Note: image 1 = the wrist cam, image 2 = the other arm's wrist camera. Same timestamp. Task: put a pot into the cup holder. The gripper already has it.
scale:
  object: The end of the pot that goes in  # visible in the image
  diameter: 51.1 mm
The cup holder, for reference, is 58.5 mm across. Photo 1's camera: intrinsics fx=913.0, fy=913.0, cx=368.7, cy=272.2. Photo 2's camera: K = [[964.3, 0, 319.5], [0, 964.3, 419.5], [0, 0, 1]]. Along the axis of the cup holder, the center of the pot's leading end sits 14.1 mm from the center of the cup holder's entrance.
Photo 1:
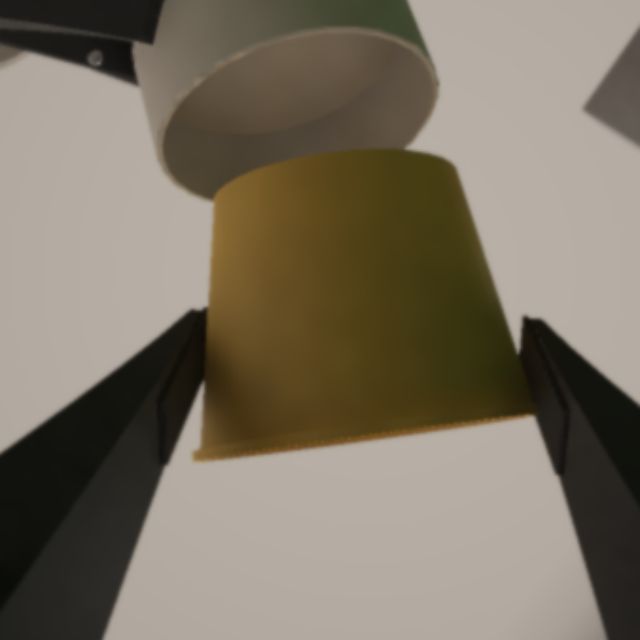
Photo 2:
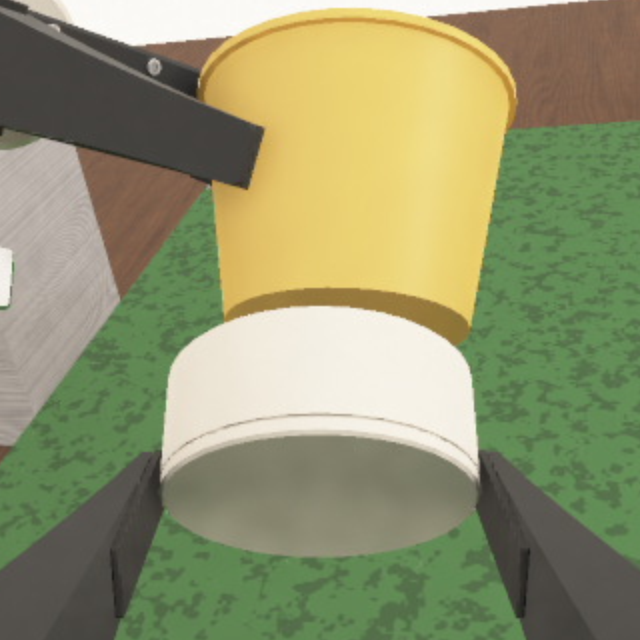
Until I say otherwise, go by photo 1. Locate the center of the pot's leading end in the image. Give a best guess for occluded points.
[336, 191]
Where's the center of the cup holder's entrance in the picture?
[301, 129]
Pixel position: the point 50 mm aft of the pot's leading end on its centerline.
[368, 431]
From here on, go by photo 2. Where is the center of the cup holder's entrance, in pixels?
[320, 390]
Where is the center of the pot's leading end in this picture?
[346, 329]
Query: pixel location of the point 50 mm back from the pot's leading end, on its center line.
[355, 111]
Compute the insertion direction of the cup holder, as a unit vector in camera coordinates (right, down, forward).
[0.00, 0.89, -0.46]
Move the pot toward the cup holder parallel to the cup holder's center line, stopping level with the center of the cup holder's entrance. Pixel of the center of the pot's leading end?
[347, 387]
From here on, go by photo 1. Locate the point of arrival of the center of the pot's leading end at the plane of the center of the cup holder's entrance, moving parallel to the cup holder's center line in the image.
[318, 137]
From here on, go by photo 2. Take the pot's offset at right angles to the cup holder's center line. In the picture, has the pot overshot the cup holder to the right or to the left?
It has overshot to the right.
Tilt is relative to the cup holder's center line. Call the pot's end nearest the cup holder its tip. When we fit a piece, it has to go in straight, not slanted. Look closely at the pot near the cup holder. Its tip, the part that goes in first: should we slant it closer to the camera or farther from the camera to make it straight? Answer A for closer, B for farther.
A
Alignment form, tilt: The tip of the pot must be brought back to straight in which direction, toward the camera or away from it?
The tip must be brought back 16° toward the camera.
